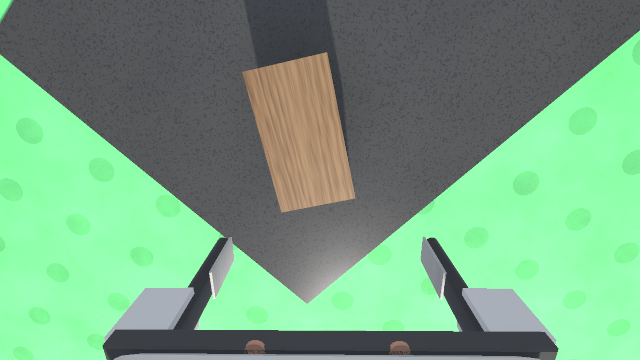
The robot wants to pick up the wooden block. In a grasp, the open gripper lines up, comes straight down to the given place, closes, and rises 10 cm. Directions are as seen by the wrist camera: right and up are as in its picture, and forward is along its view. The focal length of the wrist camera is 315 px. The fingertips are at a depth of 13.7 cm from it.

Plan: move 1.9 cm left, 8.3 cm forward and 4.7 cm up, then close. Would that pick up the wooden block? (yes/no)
yes

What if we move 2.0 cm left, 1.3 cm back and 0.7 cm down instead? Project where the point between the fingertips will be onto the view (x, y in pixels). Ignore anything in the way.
(275, 273)
